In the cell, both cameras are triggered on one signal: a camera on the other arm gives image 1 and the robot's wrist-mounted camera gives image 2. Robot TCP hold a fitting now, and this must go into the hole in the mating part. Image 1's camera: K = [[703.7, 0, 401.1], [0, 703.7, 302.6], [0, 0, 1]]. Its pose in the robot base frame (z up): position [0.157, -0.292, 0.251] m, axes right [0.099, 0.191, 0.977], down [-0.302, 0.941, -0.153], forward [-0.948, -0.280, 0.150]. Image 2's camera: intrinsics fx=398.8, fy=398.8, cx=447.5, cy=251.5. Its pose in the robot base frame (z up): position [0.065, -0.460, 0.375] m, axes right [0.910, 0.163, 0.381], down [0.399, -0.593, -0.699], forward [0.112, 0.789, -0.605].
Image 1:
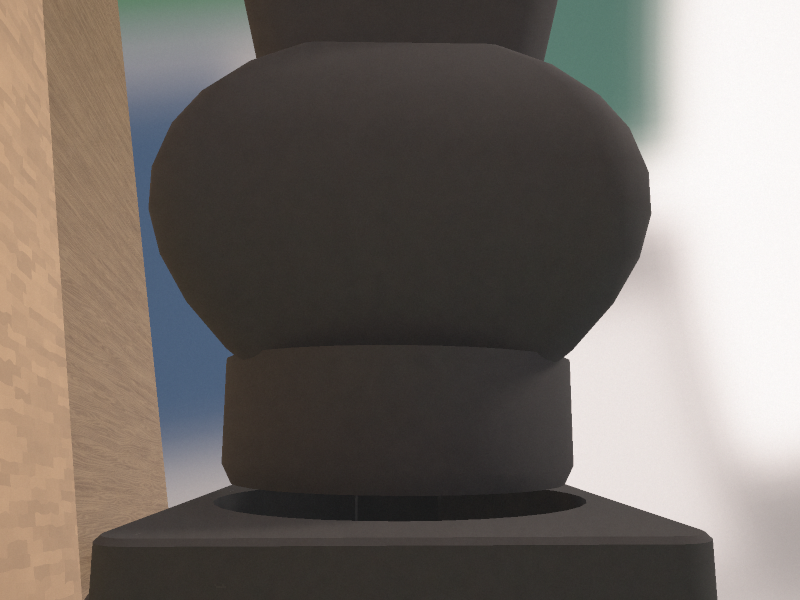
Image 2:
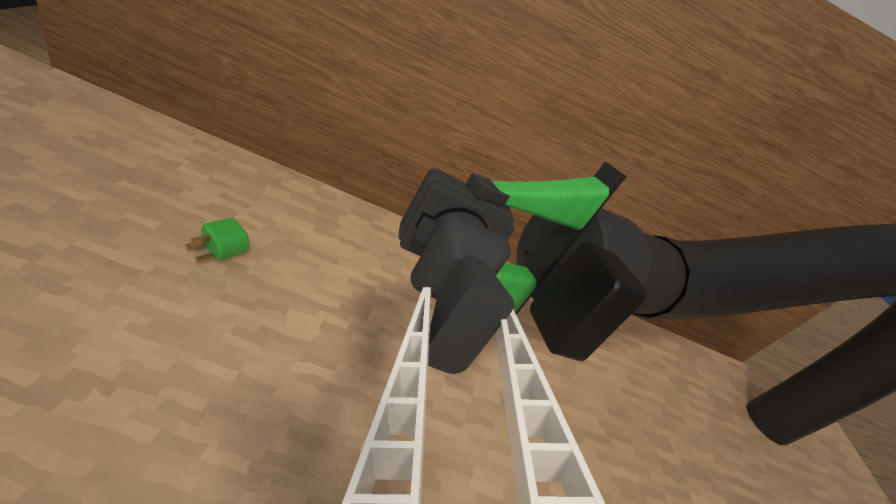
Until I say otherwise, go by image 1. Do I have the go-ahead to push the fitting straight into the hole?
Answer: Yes. It's lined up and straight, so guide it straight in.
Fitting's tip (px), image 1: (397, 480)
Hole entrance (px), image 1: (400, 497)
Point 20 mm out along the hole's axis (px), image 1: (399, 285)
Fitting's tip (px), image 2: (456, 239)
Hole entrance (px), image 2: (456, 237)
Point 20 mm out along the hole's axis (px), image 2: (458, 257)
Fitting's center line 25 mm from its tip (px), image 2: (459, 265)
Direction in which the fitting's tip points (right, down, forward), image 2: [-0.03, -0.50, 0.86]
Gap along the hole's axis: 1.5 mm
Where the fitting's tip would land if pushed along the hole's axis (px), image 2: (456, 237)
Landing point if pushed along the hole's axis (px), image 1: (397, 497)
